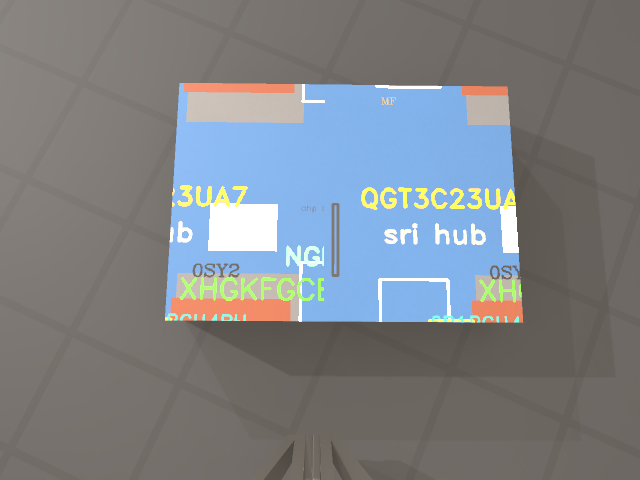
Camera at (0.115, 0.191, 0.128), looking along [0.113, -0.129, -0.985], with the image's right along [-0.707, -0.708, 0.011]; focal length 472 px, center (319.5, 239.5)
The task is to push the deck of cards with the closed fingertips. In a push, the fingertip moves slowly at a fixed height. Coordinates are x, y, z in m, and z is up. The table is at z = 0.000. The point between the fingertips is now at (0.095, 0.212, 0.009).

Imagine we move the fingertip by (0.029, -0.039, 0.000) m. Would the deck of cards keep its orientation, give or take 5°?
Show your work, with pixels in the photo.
The push goes from (312, 443) to (341, 244).
In the photo, it goes mostly up.
The center of mass is at (342, 206).
The push's line passes through the center of mass.
Pushing up, through the center of mass, slides it with almost no turn.
Answer: Yes

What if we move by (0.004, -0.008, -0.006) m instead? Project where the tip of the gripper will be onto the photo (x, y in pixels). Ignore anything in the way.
(323, 402)
